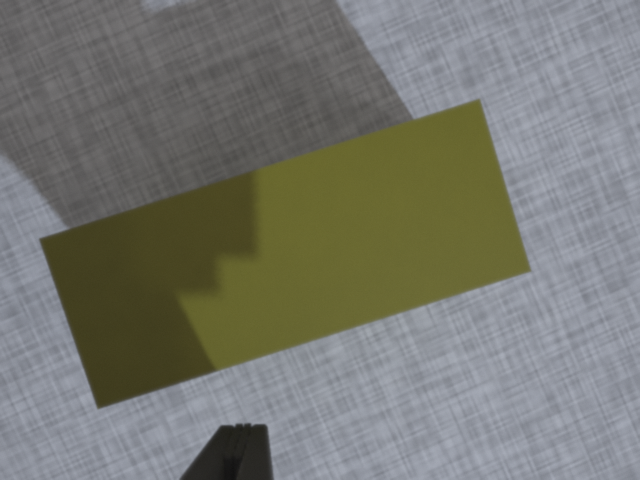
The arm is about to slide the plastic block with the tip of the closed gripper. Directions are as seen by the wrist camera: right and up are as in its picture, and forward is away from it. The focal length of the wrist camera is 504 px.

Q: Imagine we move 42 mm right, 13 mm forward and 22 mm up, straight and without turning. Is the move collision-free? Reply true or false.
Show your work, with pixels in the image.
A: Path of the gripper's tip: [244, 449] to [414, 342]
Height above the table: 33 mm to 20 mm
Nothing is in the way.
Answer: true

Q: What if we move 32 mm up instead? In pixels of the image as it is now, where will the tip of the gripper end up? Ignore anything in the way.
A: [244, 310]

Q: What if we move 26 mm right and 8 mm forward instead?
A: [353, 435]
